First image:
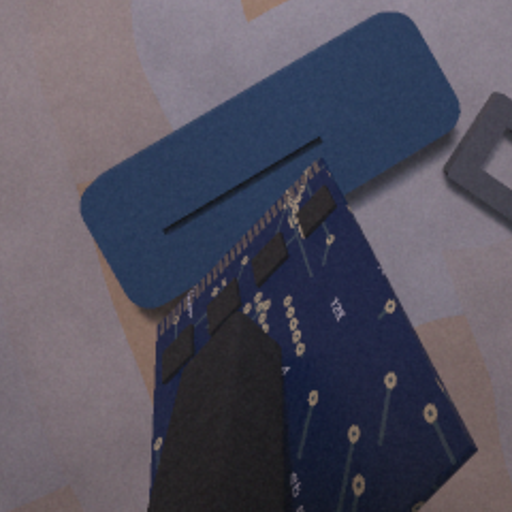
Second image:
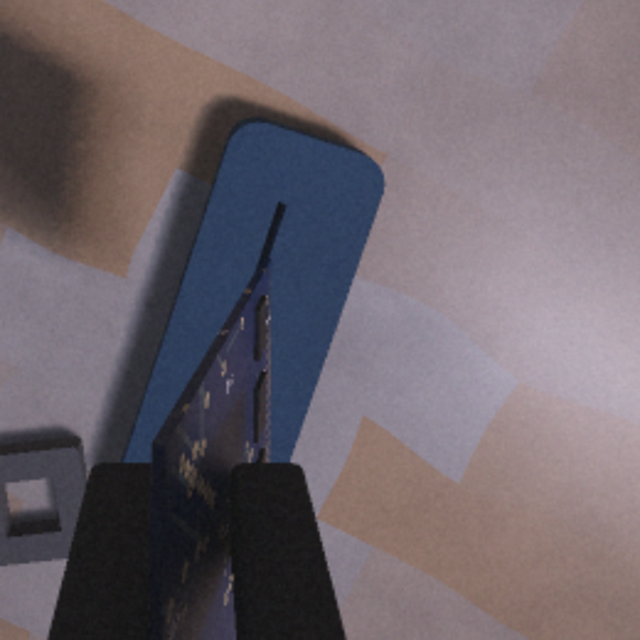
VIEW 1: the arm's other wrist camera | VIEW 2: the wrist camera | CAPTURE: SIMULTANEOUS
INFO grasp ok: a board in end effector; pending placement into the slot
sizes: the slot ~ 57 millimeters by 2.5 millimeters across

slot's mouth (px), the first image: (243, 185)
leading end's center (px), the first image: (240, 242)
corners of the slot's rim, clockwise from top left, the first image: (162, 229), (319, 136), (323, 142), (166, 236)
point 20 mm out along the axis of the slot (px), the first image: (242, 211)
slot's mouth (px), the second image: (250, 300)
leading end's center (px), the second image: (266, 397)
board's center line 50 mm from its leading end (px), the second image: (187, 630)
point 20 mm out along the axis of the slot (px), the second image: (256, 342)
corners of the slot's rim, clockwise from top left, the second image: (278, 201), (287, 204), (222, 397), (213, 394)
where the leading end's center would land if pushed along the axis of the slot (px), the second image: (251, 301)
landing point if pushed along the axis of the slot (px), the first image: (243, 184)
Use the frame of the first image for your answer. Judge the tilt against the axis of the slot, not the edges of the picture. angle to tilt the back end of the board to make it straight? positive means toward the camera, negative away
+14.9°
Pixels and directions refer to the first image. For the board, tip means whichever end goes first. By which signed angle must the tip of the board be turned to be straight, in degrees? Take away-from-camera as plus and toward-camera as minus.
+14.9°
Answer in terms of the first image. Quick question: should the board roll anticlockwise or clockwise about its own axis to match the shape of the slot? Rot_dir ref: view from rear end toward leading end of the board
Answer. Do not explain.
clockwise
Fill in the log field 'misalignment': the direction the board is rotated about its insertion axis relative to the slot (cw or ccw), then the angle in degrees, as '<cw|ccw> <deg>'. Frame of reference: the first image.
ccw 17.9
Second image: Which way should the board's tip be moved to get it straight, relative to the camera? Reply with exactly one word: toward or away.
toward
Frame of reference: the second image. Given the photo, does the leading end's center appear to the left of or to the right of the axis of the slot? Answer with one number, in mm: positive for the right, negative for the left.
0.3
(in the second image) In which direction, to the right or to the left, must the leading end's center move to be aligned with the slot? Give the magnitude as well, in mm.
left, 0.3 mm
